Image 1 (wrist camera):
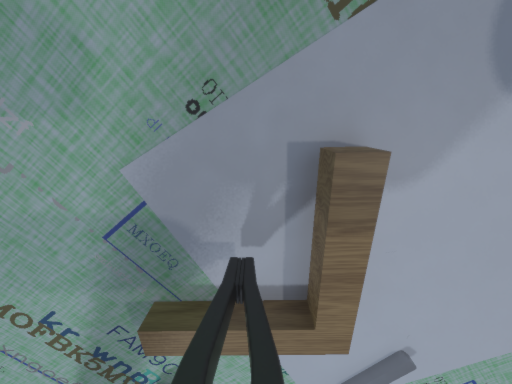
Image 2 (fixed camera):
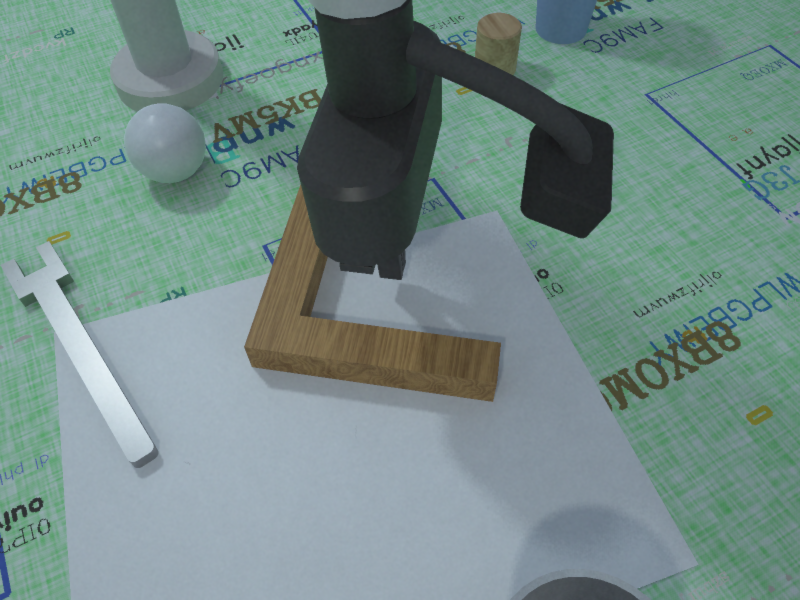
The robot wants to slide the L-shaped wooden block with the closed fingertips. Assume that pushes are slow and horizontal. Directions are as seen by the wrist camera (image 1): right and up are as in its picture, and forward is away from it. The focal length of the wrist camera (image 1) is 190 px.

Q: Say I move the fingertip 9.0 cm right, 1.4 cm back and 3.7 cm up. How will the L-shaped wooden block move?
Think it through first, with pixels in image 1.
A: The push goes from (242, 266) to (392, 212).
In image 1, it goes mostly right.
The center of mass is at (282, 294). Projected to the push's height, it's at (283, 298).
The push's line passes above the center of mass.
Pushing right, above the center of mass, turns it clockwise.
Answer: It slides, and turns clockwise by about 20° (seen from above).
